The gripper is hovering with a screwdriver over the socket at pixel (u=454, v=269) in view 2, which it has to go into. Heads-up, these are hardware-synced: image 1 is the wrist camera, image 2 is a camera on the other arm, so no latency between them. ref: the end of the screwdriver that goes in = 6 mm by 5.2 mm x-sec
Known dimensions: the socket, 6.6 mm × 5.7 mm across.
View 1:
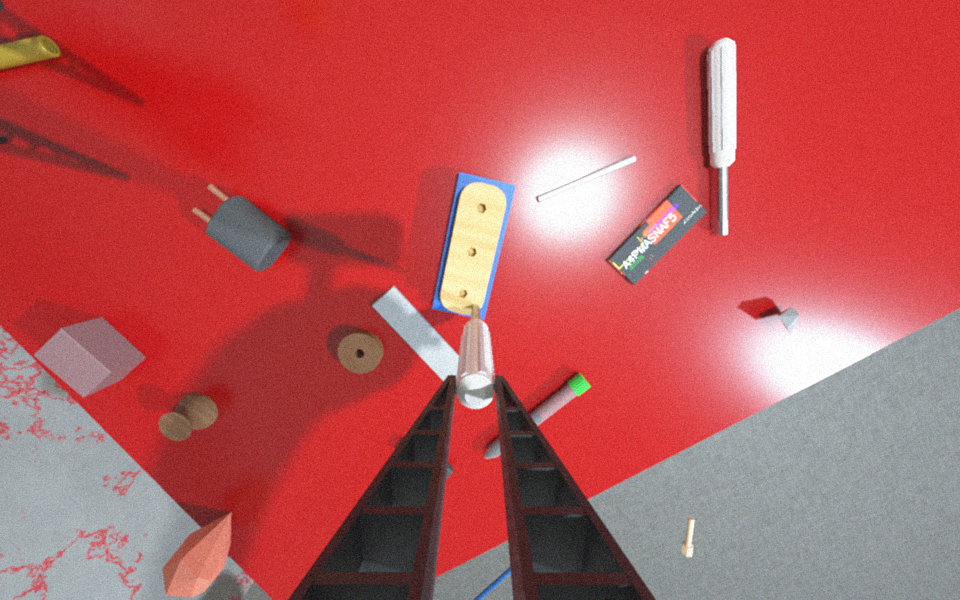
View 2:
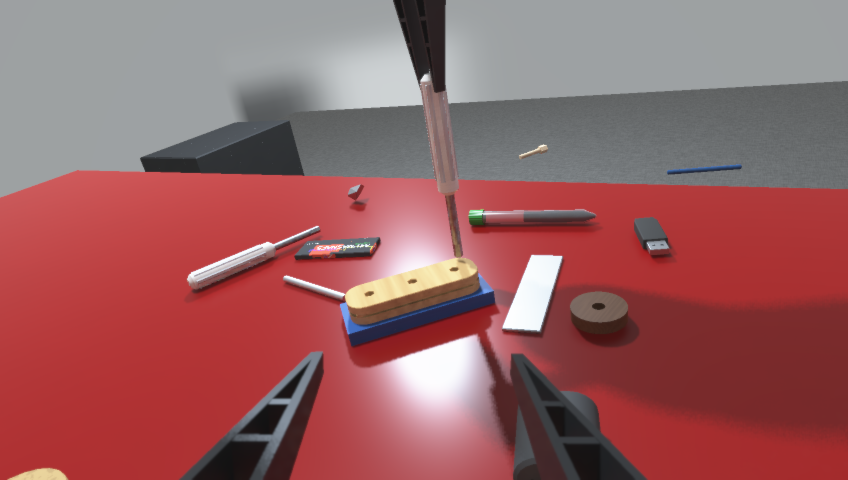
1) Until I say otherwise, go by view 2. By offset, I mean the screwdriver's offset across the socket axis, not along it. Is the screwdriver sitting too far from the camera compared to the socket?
Yes
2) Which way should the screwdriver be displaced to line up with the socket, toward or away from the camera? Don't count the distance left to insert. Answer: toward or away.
toward
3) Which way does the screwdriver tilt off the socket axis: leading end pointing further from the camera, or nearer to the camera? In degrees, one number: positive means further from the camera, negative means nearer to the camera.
-0.2
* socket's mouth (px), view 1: (462, 293)
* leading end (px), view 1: (475, 308)
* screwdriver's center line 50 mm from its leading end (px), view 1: (475, 332)
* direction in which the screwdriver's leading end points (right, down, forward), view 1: [-0.01, -0.23, 0.97]
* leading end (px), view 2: (458, 256)
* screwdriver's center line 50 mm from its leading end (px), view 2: (448, 185)
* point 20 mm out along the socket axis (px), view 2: (449, 241)
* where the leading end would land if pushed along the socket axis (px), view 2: (459, 259)
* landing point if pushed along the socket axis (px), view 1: (475, 307)
